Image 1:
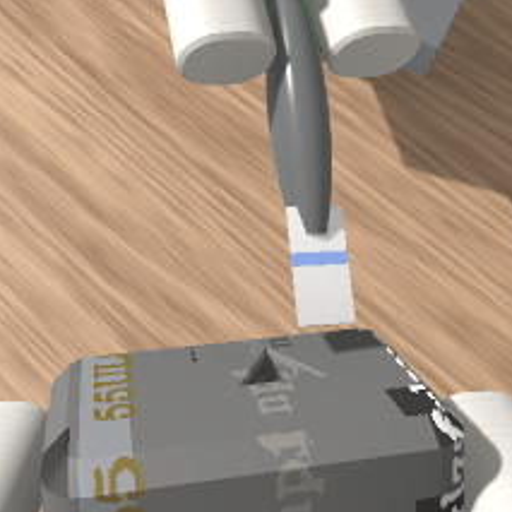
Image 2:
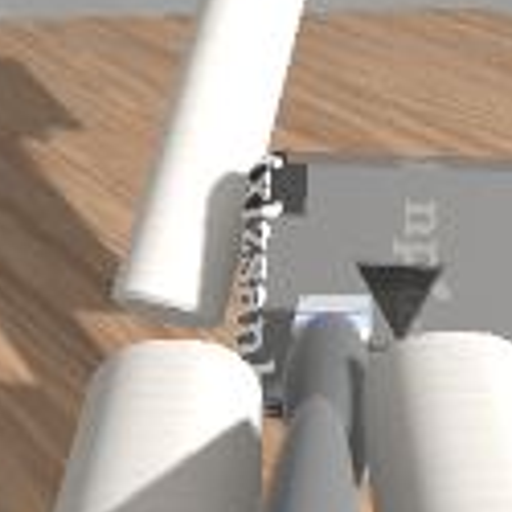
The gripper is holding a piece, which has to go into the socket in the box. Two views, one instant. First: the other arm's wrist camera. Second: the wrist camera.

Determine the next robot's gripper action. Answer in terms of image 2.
Swing the piece's back end 3 degrees right and 25 degrees up in the image, pivoting on its tip. Twist it 4 degrees clockwise, as seen from its back end. Move the piece 5.5 mm right and 2.7 mm up in the image. Then guide it straight in.
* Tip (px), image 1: (321, 325)
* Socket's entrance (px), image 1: (277, 368)
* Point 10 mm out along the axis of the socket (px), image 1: (275, 270)
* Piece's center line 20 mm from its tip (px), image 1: (300, 139)
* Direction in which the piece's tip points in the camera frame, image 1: [0.08, 0.96, -0.29]
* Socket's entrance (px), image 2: (397, 290)
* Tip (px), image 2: (336, 315)
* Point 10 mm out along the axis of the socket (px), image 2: (404, 263)
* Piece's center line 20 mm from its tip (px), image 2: (329, 384)
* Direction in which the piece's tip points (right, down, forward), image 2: [0.09, 0.06, 0.99]
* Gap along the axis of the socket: 2.7 mm
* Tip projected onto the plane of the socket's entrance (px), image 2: (336, 321)
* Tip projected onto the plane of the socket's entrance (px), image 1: (321, 350)
